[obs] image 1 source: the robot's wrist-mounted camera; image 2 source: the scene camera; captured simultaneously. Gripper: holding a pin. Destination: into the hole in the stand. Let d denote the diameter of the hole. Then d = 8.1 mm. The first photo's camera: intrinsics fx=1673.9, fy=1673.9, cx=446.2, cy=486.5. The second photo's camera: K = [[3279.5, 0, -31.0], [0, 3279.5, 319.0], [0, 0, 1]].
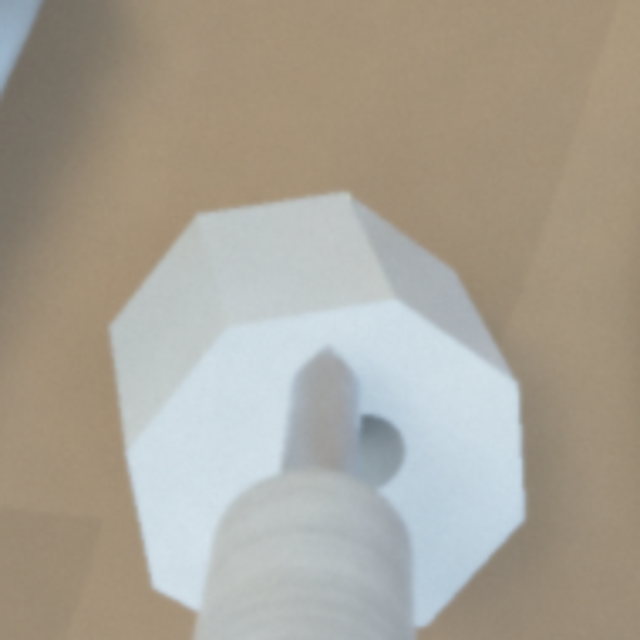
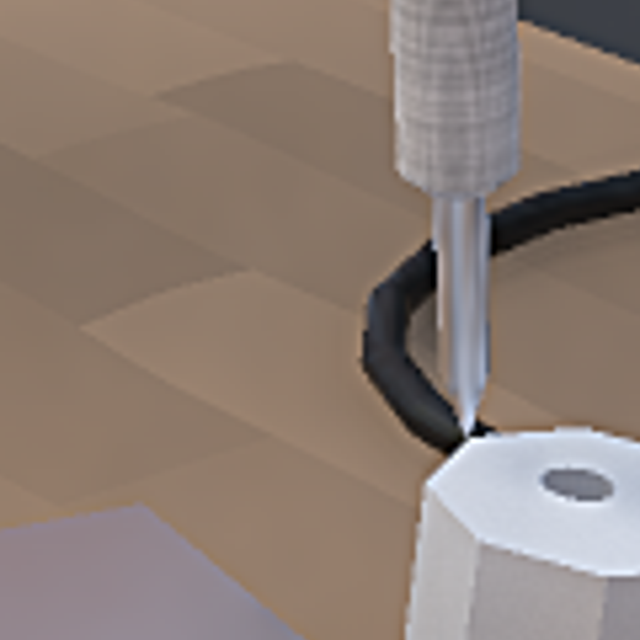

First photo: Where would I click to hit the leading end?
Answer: [328, 348]

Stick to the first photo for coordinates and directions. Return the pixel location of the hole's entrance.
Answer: [359, 455]

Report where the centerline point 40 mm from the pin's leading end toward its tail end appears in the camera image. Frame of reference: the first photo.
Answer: [307, 613]

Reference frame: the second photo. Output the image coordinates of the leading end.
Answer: [467, 431]

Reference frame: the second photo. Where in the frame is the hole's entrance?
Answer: [578, 484]

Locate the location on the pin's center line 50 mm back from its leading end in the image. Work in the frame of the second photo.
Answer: [454, 21]

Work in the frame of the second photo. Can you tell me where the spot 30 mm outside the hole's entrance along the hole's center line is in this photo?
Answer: [616, 229]

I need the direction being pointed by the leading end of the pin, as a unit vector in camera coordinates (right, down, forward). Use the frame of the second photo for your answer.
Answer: [0.10, 0.86, 0.51]

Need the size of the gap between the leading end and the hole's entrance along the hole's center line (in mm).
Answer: 3.6 mm

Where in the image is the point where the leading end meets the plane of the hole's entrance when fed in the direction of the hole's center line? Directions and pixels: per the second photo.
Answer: [463, 461]

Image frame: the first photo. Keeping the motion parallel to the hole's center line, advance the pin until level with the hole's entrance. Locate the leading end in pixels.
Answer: [321, 329]

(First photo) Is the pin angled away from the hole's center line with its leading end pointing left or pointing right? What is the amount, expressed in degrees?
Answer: Right, 10°

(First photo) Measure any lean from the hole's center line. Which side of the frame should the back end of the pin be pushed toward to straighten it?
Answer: Right

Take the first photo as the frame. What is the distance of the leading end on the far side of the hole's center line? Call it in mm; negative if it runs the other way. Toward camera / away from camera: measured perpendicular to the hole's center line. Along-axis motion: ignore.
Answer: -12.8

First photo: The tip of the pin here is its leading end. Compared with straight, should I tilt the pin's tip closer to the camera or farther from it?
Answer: Closer to the camera.

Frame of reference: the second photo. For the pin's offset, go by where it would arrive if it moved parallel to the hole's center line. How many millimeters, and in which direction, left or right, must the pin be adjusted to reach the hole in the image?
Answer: 12.7 mm, right

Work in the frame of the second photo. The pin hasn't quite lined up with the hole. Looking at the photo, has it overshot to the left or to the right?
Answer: It has overshot to the left.
